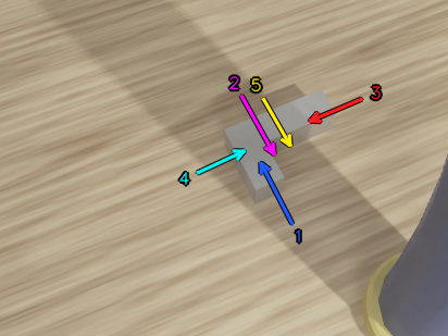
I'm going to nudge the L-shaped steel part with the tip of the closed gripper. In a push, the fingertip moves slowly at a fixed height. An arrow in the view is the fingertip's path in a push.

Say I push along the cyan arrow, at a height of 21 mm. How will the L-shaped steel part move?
It slides along with almost no turn.
